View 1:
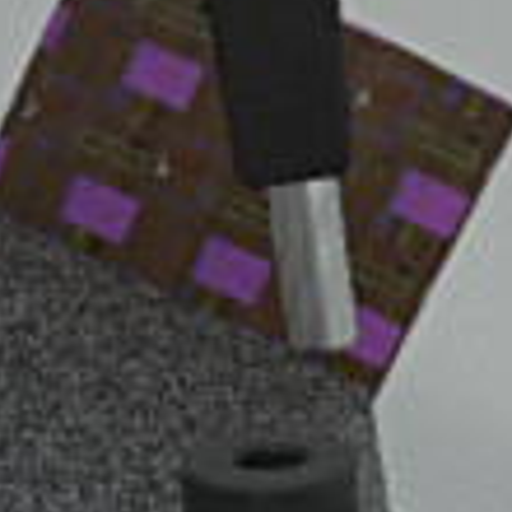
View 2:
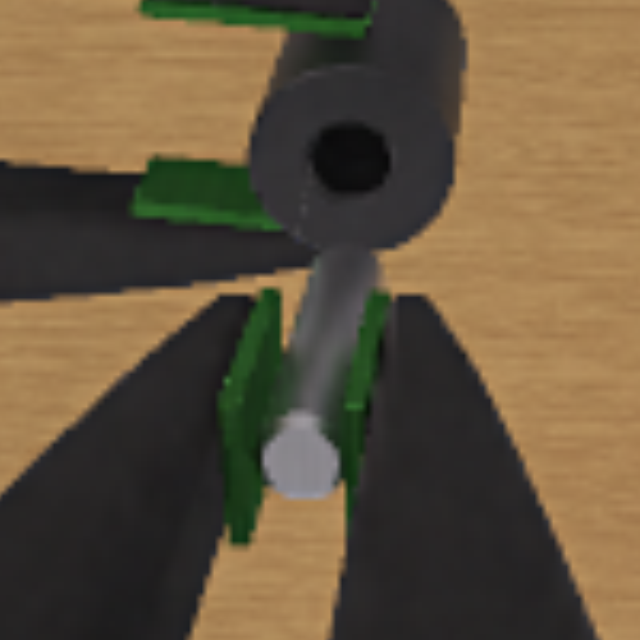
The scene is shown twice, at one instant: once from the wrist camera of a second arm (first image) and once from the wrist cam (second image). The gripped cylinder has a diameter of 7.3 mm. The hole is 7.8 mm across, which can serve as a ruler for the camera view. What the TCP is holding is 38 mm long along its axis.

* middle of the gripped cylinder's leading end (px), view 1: (324,347)
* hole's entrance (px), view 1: (270,455)
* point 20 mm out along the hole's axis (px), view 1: (265,279)
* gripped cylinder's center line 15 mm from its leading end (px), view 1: (305,212)
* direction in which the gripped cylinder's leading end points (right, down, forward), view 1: [0.11, 0.90, 0.41]
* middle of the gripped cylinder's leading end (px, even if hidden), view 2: (348,278)
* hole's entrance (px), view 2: (350,163)
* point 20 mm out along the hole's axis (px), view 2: (329,258)
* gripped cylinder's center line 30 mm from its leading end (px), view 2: (312,414)
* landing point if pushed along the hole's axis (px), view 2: (359,220)
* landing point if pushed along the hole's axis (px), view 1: (325,452)

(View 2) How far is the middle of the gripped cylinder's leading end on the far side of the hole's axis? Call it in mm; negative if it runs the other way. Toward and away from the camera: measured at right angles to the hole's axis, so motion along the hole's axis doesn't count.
6

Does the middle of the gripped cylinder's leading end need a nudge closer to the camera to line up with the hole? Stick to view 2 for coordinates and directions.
yes

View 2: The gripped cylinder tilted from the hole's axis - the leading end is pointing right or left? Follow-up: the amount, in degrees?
right, 1°

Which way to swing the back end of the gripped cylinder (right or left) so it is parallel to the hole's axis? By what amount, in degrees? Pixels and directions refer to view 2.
right, 1°

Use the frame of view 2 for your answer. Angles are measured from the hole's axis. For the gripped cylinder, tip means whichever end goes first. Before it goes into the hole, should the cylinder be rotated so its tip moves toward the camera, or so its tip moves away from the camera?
It should be rotated so its tip moves toward the camera.

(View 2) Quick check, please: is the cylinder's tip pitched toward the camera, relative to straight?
No

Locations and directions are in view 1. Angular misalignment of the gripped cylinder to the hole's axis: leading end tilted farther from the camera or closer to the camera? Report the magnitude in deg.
0°

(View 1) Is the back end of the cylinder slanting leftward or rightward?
It slants leftward.

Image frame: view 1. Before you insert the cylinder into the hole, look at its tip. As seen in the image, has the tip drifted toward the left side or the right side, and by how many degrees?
The right side, 7 degrees
